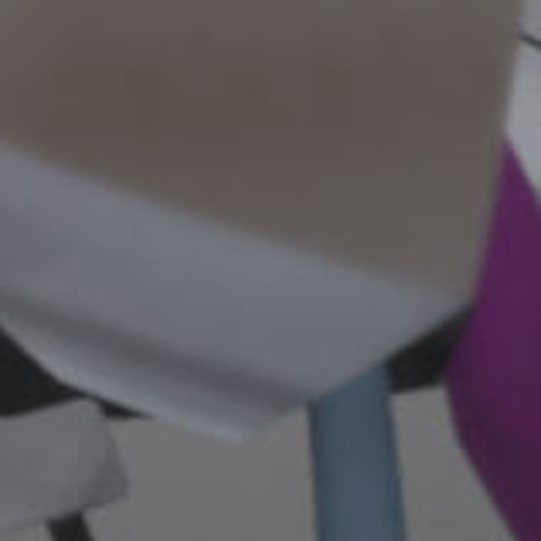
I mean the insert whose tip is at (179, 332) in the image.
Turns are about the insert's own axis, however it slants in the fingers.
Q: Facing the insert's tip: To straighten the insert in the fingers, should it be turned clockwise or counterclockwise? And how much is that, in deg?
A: 21 degrees clockwise
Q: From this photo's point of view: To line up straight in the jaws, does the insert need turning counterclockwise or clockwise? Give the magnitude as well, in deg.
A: 21 degrees counterclockwise
